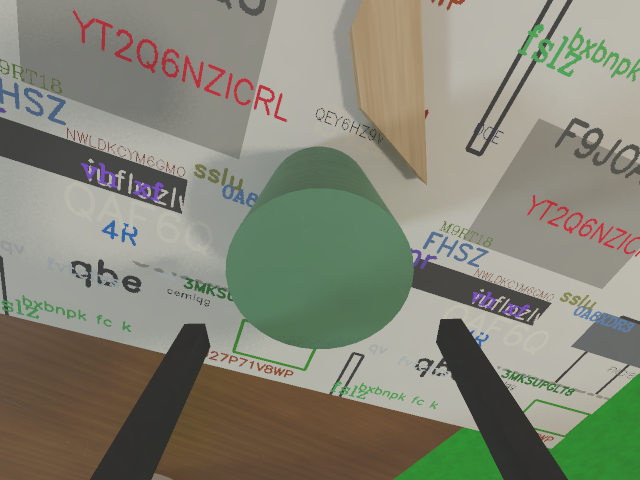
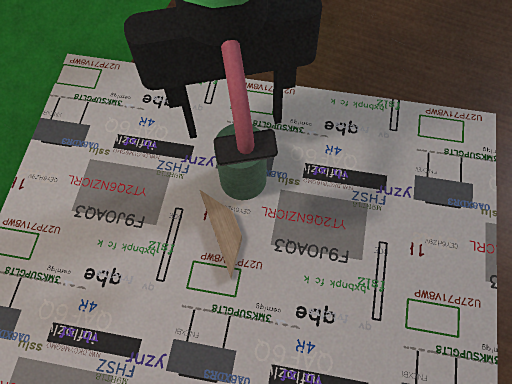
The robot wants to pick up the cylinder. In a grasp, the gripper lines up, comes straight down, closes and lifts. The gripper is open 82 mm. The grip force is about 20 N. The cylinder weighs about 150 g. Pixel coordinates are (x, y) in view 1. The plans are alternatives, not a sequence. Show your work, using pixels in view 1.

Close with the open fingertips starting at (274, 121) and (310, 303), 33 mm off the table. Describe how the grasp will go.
Way in: clear.
The fingers overlap it by 44 mm from their tips.
Width at the pads: 51 mm
Once gripped, the pads press on it about 10° from head-on.
Weight: about 150 g
Center of mass: (319, 227), 10 mm horizontally from the middle of where it's gripped
The pads can hold that.
Answer: It's held firmly, and lifts cleanly.

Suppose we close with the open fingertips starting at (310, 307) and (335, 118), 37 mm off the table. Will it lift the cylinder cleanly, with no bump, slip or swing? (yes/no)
Way in: clear.
The fingers overlap it by 40 mm from their tips.
Width at the pads: 52 mm
Once gripped, the pads press on it head-on.
Weight: about 150 g
Center of mass: (319, 227), 1 mm horizontally from the middle of where it's gripped
The pads can hold that.
Answer: yes
